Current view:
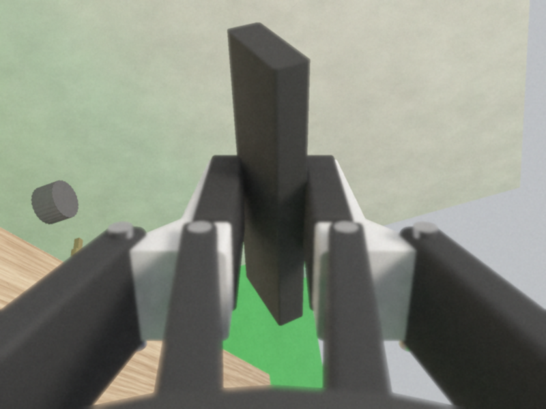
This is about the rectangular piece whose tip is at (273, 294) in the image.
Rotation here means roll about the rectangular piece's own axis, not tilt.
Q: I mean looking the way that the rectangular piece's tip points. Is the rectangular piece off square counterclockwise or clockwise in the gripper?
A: Counterclockwise
